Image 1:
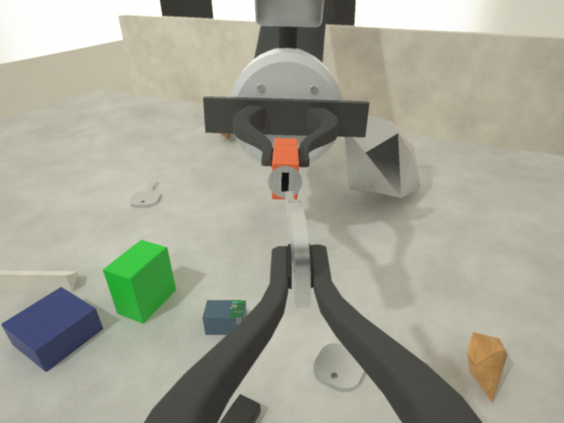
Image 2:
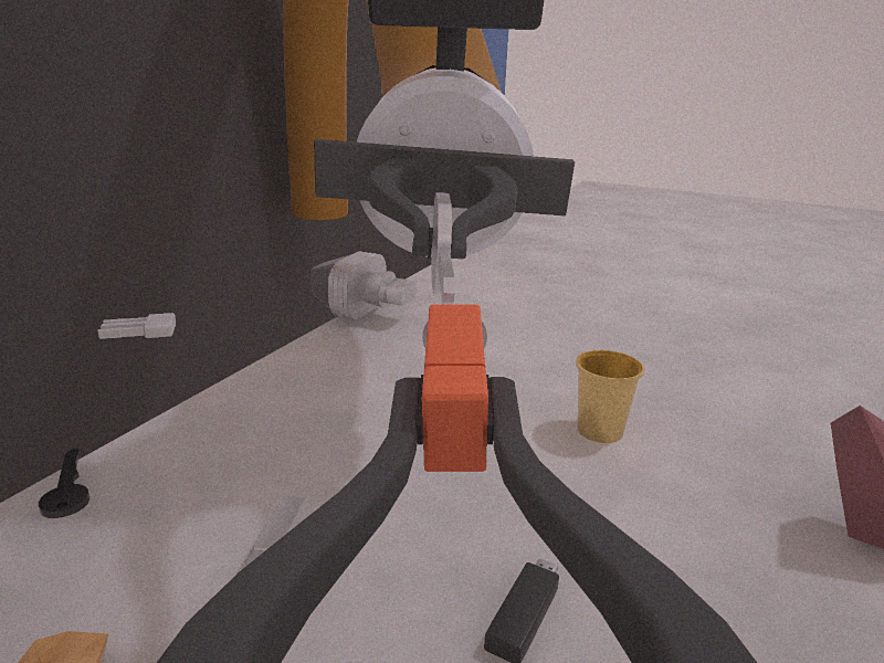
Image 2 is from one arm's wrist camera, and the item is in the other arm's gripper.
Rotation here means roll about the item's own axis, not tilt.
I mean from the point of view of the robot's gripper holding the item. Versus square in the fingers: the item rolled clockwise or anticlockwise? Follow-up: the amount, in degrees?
clockwise, 1°

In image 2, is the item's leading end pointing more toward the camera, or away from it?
toward

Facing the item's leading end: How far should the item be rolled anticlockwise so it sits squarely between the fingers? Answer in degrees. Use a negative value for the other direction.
-1
